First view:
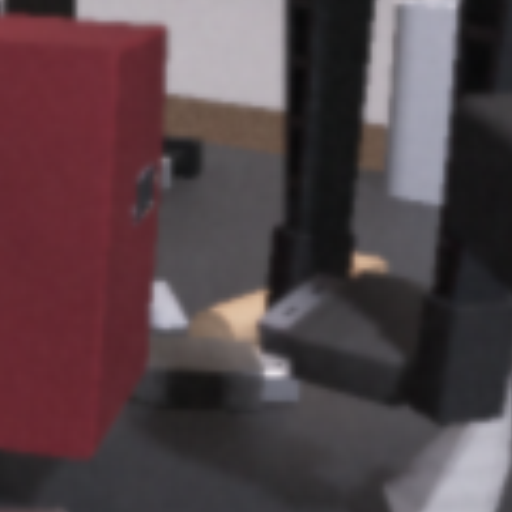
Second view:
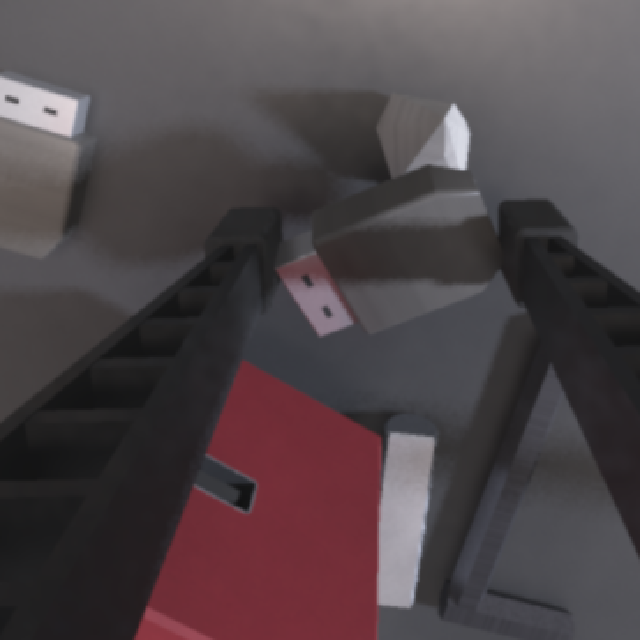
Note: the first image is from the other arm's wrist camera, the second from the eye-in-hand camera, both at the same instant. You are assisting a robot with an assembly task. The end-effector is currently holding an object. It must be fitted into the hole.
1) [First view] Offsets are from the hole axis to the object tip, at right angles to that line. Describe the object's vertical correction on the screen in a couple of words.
Move it up
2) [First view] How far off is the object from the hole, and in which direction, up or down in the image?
18.0 mm down
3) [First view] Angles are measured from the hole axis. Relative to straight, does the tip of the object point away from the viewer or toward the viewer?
away
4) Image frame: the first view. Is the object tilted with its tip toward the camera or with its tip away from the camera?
It's tilted 34.2° with its tip away from the camera.
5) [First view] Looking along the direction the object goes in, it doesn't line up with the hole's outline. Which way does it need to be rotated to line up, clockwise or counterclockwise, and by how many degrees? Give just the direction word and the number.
clockwise 19.1
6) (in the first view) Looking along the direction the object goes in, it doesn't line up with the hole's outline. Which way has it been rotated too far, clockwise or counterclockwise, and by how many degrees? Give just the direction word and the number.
counterclockwise 19.1
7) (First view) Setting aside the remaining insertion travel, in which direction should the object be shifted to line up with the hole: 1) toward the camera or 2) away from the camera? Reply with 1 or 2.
1
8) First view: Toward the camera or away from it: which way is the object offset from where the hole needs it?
Away
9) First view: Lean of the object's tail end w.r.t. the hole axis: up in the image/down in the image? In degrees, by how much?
5.9 deg down
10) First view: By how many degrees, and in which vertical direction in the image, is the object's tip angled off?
5.9° up
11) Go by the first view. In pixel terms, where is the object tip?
(289, 312)
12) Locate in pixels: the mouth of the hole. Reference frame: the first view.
(145, 193)
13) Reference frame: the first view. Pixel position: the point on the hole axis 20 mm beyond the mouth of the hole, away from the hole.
(261, 203)
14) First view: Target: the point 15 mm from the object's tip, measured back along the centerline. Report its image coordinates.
(359, 330)
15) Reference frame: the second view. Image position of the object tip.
(297, 291)
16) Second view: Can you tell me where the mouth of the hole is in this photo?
(201, 471)
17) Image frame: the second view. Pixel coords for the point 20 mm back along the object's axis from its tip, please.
(403, 249)
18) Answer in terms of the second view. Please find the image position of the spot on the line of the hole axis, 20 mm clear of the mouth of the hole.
(264, 374)
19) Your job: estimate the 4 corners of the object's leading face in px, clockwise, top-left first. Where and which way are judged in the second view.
(274, 244), (318, 312), (319, 337), (273, 268)
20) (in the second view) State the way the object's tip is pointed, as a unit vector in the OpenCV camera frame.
[-0.92, 0.37, 0.14]
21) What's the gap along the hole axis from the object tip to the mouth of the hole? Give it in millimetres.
26.2 mm
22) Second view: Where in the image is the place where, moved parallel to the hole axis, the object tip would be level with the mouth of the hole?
(224, 405)
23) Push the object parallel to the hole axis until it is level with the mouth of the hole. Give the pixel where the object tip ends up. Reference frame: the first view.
(138, 298)
